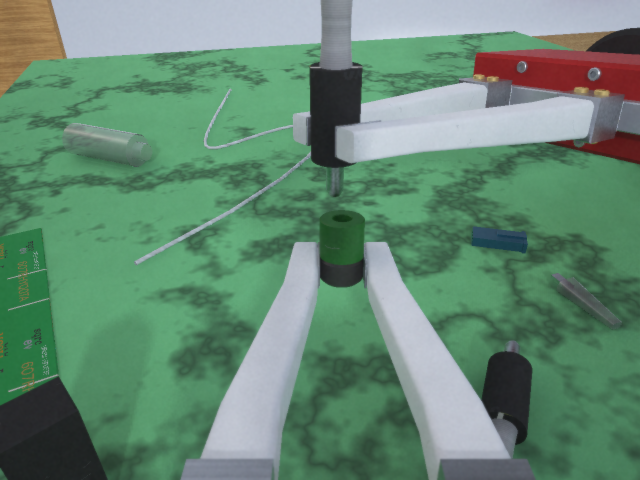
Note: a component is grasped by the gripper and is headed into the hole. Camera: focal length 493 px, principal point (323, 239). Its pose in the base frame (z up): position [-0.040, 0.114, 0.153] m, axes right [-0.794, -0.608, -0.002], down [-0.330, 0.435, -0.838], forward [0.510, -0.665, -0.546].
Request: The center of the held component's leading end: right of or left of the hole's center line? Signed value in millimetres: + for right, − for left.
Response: -2.7

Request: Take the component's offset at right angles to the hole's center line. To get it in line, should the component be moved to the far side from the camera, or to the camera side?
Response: To the camera side, 3.0 mm.

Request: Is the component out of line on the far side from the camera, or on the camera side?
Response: On the far side from the camera, 3.0 mm.

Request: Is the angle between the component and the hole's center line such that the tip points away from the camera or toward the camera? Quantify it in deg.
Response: away, 7°

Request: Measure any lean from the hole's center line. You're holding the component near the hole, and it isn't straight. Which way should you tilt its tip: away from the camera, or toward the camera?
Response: toward

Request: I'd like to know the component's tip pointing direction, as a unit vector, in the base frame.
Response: [-0.02, 0.03, -1.00]

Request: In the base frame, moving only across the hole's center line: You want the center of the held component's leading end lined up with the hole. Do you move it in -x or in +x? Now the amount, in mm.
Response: -x, 3.9 mm
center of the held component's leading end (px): (334, 194)
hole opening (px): (342, 218)
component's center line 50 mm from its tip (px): (336, 41)
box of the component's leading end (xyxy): [328, 191, 340, 196]
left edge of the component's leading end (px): (328, 194)
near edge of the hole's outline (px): (342, 221)
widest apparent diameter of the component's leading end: 12 px
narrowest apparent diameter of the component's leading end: 5 px
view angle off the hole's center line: 68°
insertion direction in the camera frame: [0.00, 0.91, 0.42]
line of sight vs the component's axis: 64°
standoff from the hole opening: 7.6 mm
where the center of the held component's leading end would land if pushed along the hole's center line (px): (334, 214)
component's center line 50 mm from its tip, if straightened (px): (336, 38)
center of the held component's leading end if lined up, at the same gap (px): (342, 197)
